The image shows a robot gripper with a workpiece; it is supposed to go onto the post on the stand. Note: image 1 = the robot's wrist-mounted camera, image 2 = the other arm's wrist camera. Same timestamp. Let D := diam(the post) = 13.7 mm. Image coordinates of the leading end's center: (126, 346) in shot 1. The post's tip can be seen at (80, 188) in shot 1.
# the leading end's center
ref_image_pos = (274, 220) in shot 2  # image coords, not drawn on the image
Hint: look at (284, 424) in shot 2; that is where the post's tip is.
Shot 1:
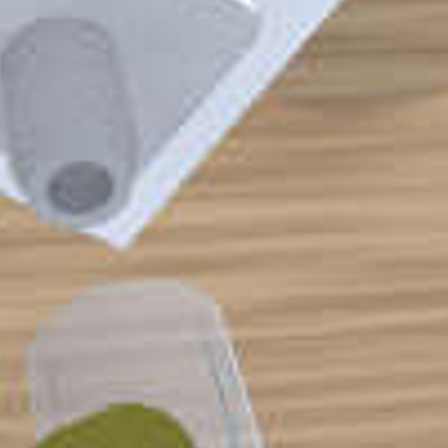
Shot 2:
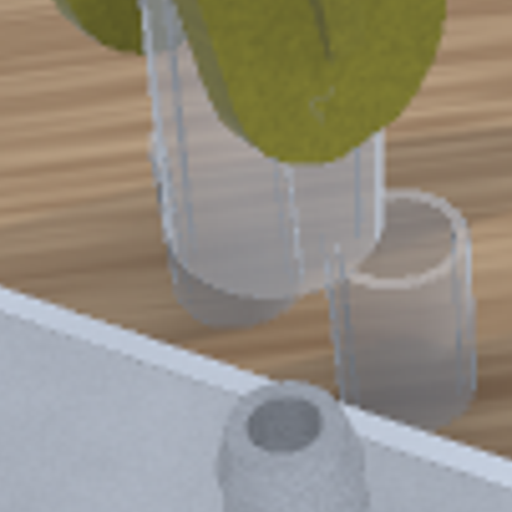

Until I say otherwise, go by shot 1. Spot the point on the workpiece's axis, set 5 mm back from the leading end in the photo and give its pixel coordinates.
(137, 392)
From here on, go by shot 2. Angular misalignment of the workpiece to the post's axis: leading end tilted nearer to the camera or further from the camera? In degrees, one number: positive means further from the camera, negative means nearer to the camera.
+4.3
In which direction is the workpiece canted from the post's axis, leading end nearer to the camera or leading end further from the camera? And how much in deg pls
Further, 4.3°
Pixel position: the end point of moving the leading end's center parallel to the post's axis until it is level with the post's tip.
(300, 412)
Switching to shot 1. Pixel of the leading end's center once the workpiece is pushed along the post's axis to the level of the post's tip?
(96, 178)
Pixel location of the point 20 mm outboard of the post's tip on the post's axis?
(104, 333)
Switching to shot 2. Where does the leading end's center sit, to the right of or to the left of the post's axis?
Right
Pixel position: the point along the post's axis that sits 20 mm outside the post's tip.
(260, 259)
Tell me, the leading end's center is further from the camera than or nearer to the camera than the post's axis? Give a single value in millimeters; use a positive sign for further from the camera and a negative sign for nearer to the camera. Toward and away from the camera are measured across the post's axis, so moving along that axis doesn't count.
+1.1
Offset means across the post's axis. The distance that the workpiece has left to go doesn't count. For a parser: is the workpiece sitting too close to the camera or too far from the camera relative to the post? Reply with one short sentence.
It is too far from the camera.
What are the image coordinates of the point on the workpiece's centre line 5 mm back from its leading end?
(271, 176)
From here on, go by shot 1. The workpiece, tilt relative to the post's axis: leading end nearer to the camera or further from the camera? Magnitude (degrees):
Nearer, 4.7°
